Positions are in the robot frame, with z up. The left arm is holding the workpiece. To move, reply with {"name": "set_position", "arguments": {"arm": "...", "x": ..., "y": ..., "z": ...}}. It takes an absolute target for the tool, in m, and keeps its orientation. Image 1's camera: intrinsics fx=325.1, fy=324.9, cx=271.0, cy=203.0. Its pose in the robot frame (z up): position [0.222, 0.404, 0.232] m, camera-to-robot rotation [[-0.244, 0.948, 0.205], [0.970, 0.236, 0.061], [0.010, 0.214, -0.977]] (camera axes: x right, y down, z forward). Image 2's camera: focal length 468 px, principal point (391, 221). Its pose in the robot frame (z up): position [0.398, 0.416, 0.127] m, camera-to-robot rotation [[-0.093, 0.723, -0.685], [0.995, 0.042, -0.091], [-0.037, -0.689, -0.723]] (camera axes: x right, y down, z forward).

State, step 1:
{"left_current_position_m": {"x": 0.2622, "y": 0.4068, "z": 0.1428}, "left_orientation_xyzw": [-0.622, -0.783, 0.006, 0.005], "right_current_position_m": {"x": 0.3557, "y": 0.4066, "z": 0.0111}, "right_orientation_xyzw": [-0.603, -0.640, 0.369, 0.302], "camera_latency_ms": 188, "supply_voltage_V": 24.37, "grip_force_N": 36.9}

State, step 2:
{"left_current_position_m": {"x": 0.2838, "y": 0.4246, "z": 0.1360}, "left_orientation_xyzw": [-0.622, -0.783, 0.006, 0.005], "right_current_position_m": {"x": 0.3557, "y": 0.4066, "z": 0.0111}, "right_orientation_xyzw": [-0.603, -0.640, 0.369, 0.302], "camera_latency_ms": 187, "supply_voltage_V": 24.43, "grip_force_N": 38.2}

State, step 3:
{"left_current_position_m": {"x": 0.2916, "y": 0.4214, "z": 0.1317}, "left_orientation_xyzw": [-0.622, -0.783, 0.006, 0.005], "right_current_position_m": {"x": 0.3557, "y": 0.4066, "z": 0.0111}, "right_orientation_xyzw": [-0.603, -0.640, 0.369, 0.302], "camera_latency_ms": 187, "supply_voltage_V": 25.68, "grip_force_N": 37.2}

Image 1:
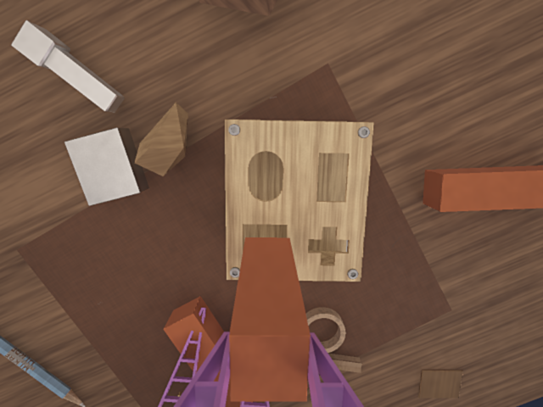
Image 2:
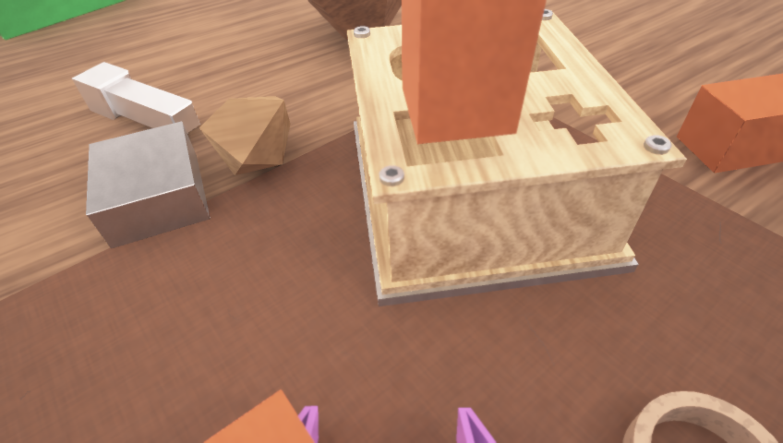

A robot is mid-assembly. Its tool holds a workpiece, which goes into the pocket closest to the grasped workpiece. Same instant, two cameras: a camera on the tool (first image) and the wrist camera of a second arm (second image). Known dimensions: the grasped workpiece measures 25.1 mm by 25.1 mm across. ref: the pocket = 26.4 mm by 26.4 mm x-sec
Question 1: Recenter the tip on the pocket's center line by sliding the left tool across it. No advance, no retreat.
{"name": "set_position", "arguments": {"arm": "left", "x": 0.2881, "y": 0.4190, "z": 0.1317}}
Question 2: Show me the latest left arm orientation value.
[-0.622, -0.783, 0.006, 0.005]
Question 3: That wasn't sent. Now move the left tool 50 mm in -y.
{"name": "set_position", "arguments": {"arm": "left", "x": 0.2916, "y": 0.3714, "z": 0.1317}}
